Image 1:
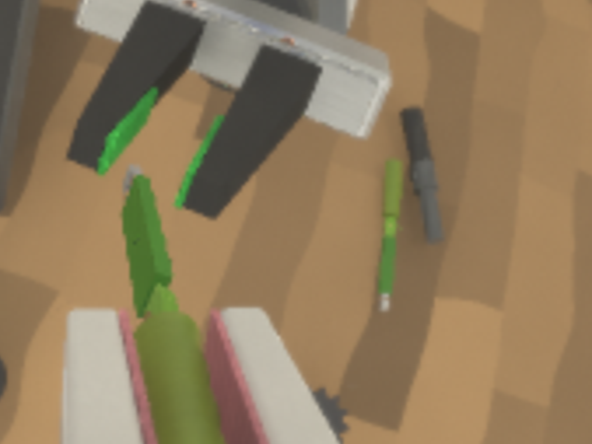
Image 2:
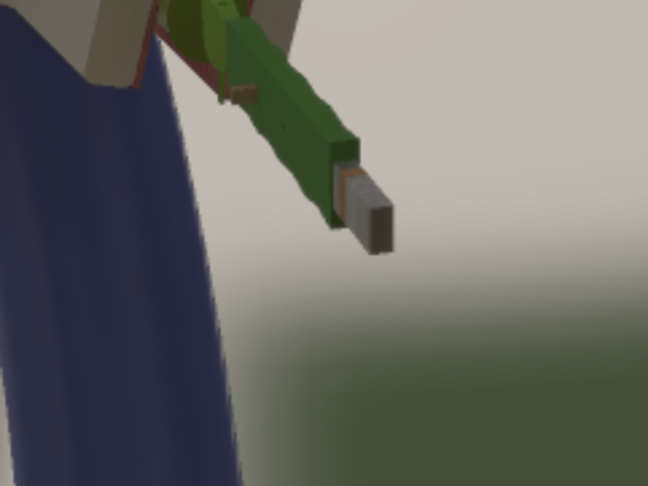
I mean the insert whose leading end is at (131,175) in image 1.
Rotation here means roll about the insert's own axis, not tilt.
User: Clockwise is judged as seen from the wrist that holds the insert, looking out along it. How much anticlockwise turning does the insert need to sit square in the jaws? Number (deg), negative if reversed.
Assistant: 16
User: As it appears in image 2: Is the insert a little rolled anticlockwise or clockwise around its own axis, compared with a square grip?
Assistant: anticlockwise
